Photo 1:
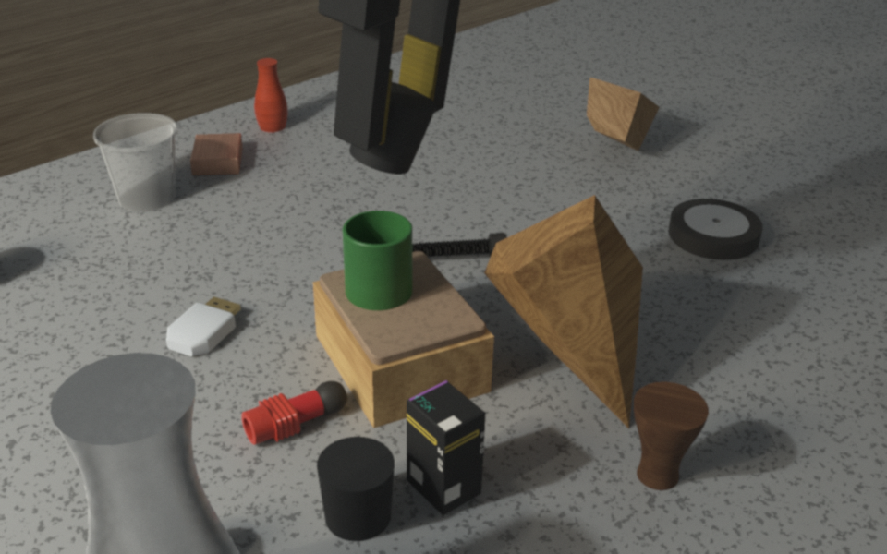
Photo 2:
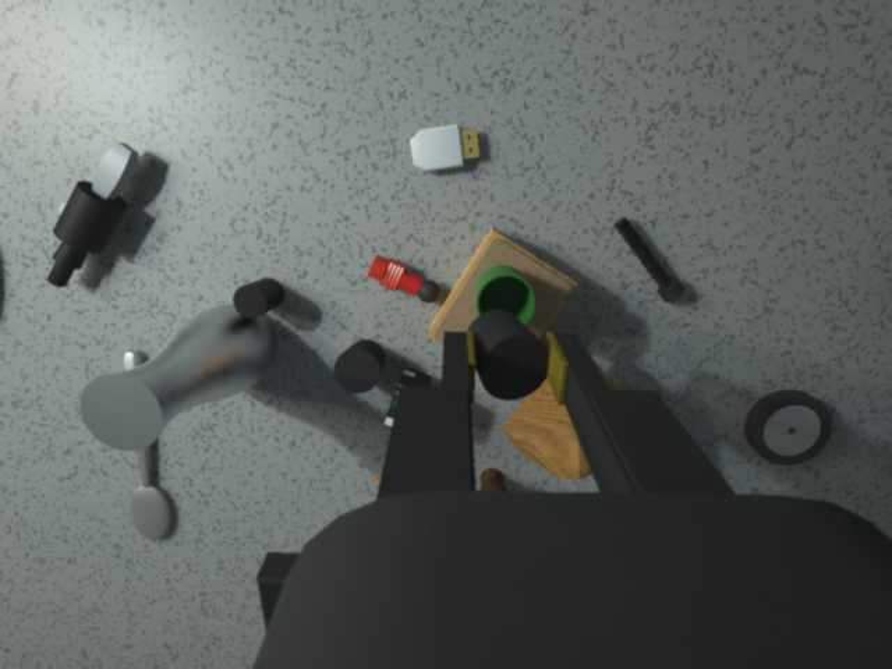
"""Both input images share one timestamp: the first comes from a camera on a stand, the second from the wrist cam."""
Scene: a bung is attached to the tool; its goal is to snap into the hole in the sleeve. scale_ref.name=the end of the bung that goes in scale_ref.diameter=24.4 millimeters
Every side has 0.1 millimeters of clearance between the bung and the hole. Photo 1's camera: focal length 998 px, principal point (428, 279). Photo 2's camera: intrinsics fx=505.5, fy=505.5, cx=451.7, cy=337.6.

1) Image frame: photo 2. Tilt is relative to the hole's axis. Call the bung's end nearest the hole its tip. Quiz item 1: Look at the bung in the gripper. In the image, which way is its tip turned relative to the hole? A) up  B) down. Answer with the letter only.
A
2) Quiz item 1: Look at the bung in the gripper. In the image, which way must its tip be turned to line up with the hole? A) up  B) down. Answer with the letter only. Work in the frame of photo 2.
B
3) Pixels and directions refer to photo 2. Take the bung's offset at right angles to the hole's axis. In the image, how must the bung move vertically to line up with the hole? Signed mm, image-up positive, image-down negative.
+6 mm
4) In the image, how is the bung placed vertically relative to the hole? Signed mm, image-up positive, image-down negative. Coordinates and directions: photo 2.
-6 mm
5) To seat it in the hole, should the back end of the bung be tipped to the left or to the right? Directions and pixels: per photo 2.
left
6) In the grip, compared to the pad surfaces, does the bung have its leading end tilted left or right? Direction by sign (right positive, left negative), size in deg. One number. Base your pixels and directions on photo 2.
-14
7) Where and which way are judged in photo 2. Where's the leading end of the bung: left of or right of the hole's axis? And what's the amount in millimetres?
Left, 7 mm
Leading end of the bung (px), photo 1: (379, 159)
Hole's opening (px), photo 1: (377, 227)
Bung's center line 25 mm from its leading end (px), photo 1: (401, 95)
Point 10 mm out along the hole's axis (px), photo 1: (377, 205)
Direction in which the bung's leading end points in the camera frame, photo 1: [-0.33, 0.84, 0.43]
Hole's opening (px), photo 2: (505, 303)
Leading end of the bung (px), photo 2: (493, 336)
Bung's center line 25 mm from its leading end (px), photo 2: (516, 368)
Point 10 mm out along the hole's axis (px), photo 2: (507, 308)
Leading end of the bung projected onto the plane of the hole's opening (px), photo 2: (491, 317)
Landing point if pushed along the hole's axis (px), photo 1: (381, 239)
